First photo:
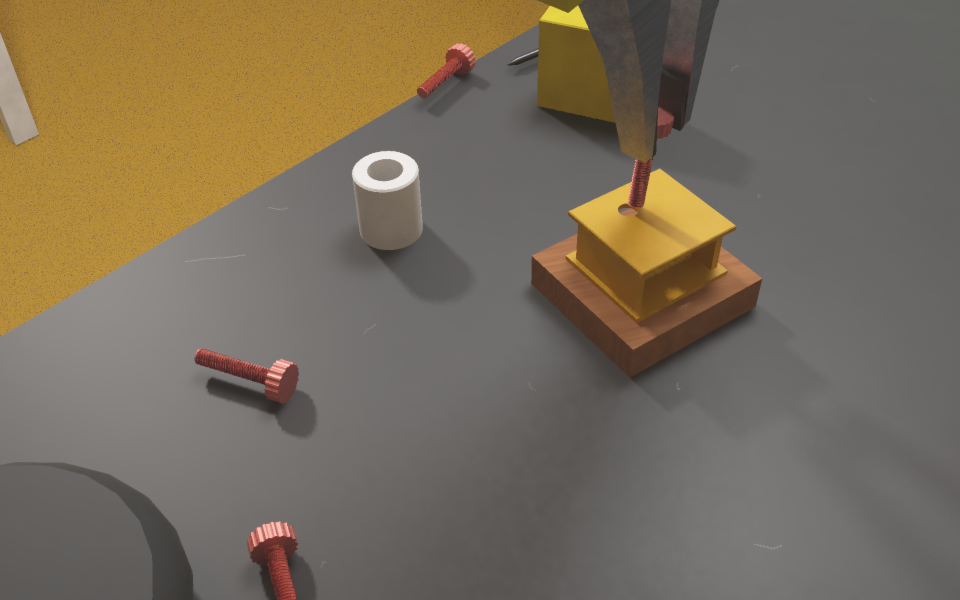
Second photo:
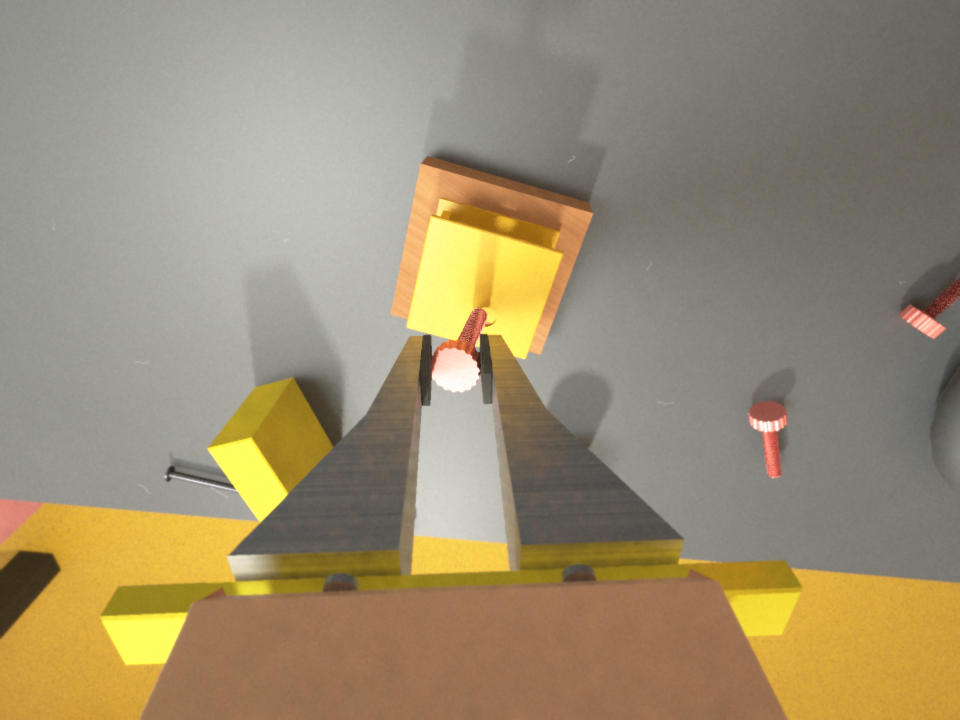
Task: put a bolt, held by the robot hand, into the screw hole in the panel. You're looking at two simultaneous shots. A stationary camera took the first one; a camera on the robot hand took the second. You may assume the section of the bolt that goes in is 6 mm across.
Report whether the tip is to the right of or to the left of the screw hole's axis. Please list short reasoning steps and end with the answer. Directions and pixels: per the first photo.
Tip at [635, 204], screw hole at [628, 209]
Gap along the axis ≈ 2.2 mm
Pushed straight in, it lands at [635, 208]
Its miss has a component of 7.1 px to the right
Scale that way ≈ 2.83 px/mm
Offset = 7.1 / 2.83 = 2.5 mm
Final answer: right
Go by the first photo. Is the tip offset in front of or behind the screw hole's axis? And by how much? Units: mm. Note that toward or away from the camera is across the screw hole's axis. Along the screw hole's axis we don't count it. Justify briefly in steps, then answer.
The first photo: tip at [635, 204], screw hole at [628, 209]
The second photo: tip at [479, 315], screw hole at [485, 317]
Let g be the gap along the axis, d the offset away from the first photo's camera, and s the offset to the right in the first photo
s ≈ 2.5 mm
In the first photo it looks 2.3 mm out along the axis: 0.77 g + 0.64 d = 2.3
In the second photo it looks -2.3 mm across the axis (right is positive): -0.79 d - 0.62 s = -2.3
Solving: g = 2.2 mm, d = 0.9 mm
Final answer: 0.9 mm behind
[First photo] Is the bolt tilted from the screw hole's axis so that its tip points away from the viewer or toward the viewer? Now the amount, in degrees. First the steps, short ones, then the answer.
If it were straight, the bolt would be seen about 51° from end-on
It's seen about 57° from end-on
Its tail end leans 57 - 51 = 6° away from the viewer, so its tip points toward the viewer
Final answer: 6° toward
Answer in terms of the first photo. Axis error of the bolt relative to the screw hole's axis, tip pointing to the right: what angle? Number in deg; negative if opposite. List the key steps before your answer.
Tip at [635, 204]
10 mm back along its center line: [640, 180]
If it were straight, that would be at [638, 181]
The difference has a component of 1.8 px to the right
At about 2.9 px/mm, that's 1.8 / 2.9 = 0.6 mm
Its tail end leans asin(0.6 / 10) = 3° that way, so its tip points to the left
Final answer: -3
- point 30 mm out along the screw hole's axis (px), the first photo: [635, 141]
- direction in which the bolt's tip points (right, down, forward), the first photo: [-0.06, 0.77, 0.63]
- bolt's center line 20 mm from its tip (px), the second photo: [466, 343]
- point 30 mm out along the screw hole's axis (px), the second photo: [479, 362]
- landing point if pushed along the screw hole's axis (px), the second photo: [479, 312]
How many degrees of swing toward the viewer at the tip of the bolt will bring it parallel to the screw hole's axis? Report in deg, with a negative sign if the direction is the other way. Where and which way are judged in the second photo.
-1
